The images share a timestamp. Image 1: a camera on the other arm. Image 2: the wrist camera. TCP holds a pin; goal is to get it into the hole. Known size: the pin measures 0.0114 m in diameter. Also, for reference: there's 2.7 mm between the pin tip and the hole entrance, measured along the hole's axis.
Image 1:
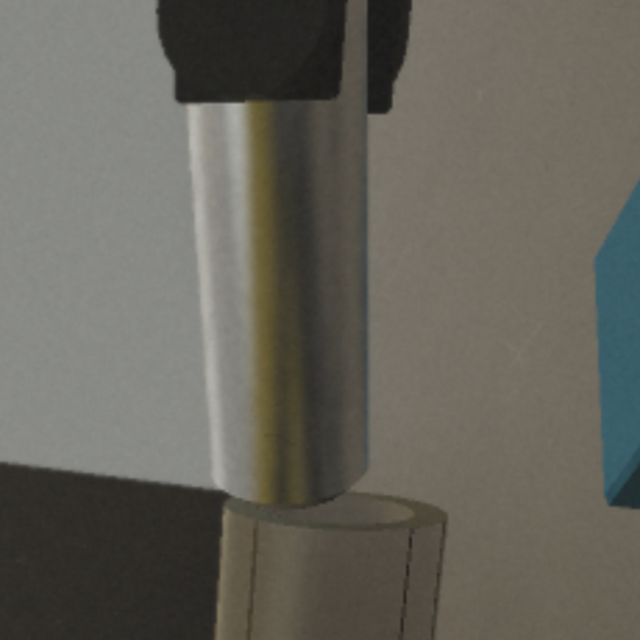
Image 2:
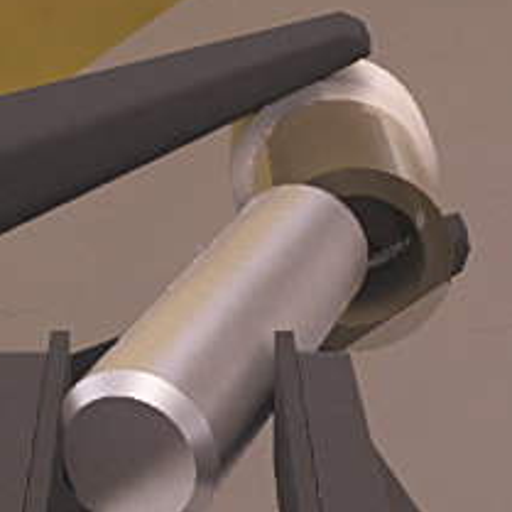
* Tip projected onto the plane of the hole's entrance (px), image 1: [286, 515]
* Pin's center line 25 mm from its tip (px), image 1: [277, 145]
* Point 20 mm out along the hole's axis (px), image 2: [381, 365]
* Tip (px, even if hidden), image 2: [304, 245]
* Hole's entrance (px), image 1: [334, 508]
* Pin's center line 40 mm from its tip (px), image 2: [128, 461]
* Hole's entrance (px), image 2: [355, 260]

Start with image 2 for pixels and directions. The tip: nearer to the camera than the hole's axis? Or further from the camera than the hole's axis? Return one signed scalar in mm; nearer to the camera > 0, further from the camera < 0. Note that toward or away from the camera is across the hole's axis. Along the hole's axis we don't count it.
3.5

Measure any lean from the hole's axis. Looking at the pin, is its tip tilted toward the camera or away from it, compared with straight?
away

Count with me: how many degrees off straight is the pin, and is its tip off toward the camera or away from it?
6 degrees, away from the camera.
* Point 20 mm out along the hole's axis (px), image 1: [357, 240]
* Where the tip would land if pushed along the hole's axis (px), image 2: [302, 233]
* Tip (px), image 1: [289, 479]

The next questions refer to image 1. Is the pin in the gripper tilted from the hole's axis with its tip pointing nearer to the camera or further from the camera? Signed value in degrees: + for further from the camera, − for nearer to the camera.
20

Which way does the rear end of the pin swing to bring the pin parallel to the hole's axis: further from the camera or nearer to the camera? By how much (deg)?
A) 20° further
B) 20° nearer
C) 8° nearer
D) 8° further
A
